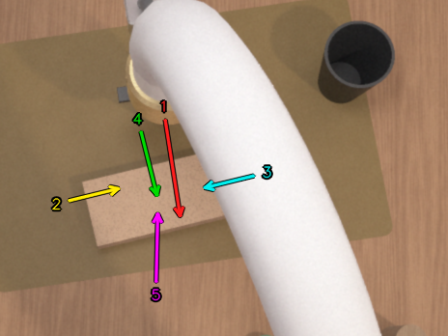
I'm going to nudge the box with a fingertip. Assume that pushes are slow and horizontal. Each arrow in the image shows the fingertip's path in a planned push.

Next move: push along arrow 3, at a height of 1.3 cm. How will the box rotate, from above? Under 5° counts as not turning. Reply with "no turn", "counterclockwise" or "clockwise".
no turn
